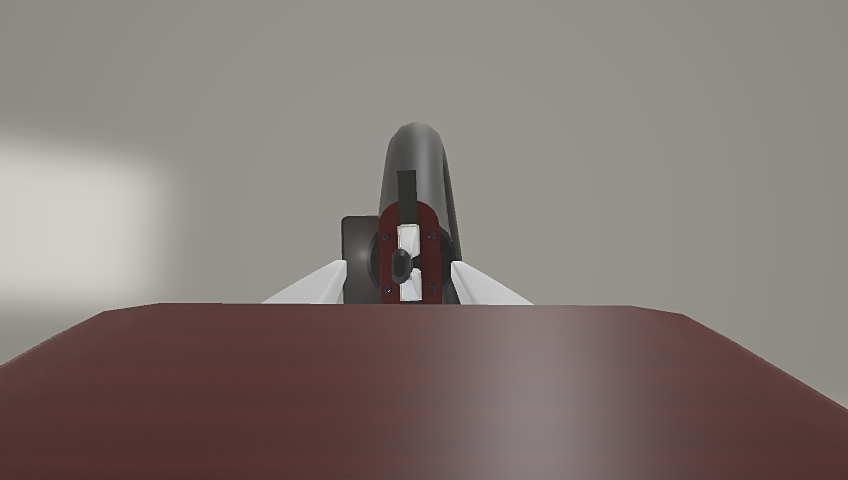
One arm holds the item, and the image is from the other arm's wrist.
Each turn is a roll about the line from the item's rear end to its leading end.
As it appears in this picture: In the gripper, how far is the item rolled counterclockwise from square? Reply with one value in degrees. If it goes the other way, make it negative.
-5
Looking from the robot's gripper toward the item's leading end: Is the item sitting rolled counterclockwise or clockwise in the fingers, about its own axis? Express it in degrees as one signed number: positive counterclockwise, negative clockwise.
5
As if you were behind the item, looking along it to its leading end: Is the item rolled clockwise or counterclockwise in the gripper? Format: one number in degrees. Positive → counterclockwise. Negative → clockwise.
5
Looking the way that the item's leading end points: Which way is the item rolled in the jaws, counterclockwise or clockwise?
Counterclockwise
